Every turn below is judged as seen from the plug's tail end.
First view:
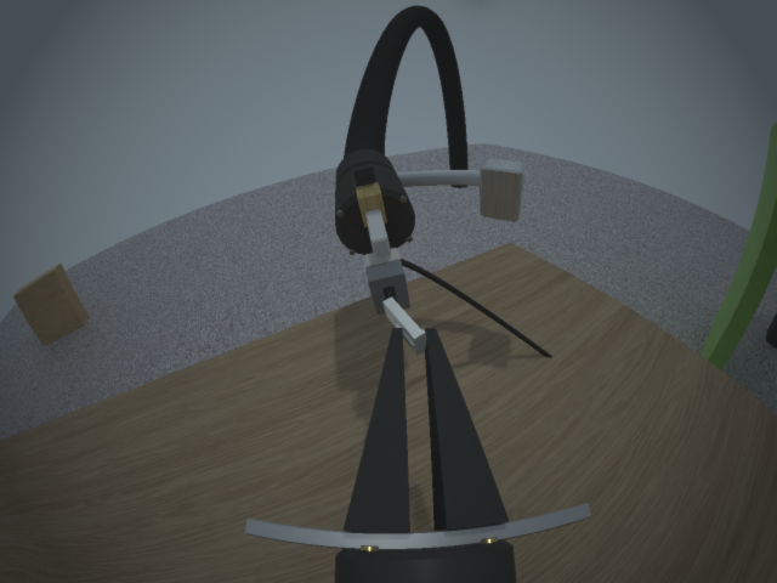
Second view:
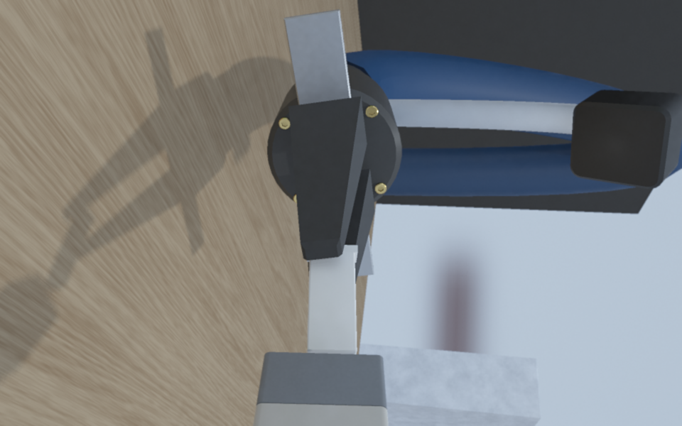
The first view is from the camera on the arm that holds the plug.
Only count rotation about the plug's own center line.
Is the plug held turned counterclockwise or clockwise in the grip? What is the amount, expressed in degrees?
12.0° counterclockwise

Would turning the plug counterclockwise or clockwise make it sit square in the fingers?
Clockwise
